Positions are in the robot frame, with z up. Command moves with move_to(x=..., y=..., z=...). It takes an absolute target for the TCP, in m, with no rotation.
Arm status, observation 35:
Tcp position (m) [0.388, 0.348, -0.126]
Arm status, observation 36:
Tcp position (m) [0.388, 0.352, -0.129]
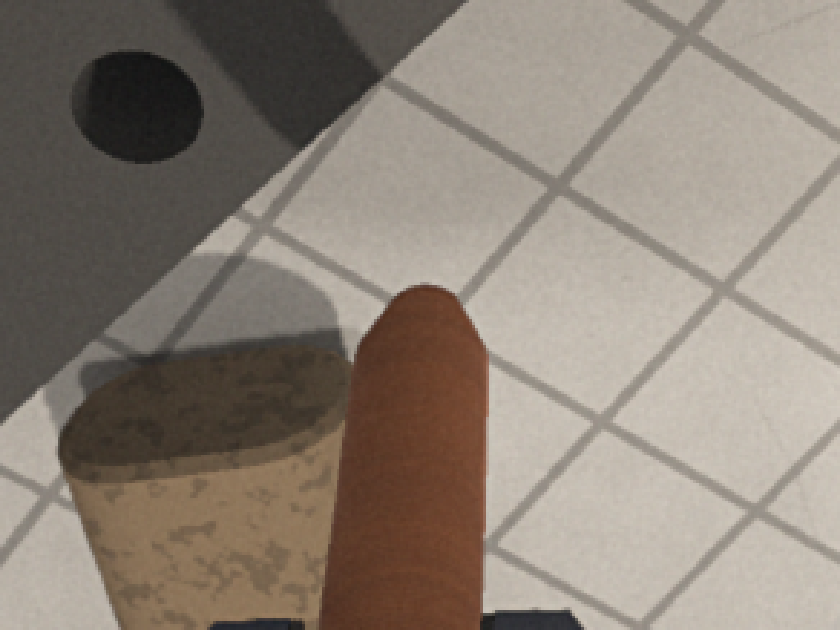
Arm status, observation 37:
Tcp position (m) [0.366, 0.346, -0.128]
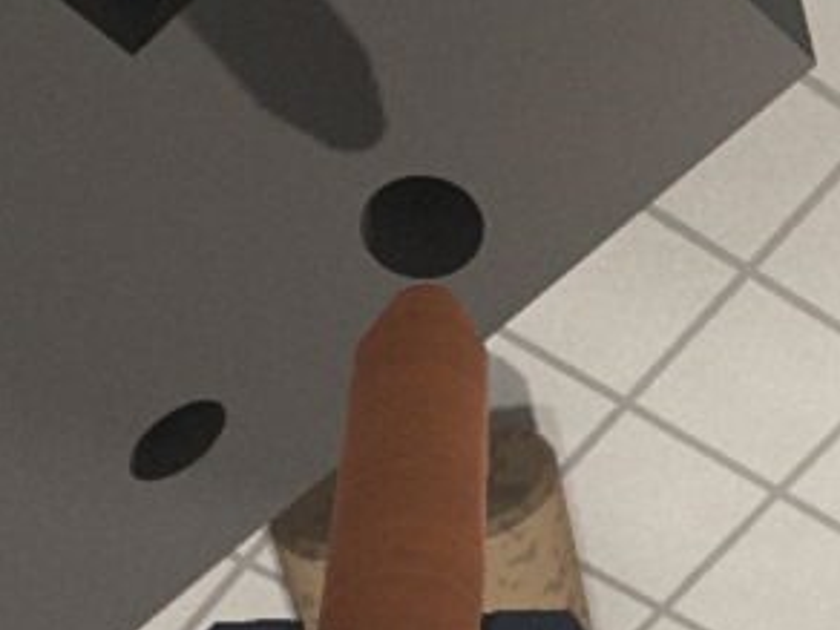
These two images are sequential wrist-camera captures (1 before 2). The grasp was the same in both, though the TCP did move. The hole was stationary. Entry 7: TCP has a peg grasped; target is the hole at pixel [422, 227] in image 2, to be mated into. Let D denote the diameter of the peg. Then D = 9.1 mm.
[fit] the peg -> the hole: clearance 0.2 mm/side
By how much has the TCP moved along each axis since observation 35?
[-0.022, -0.002, -0.002]
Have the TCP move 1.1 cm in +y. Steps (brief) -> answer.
Now at [0.366, 0.346, -0.128]
Move by [0.000, 0.011, 0.000]
x: 0.366 + 0.000 = 0.366
y: 0.346 + 0.011 = 0.357
z: -0.128 + 0.000 = -0.128
Answer: move_to(x=0.366, y=0.357, z=-0.128)
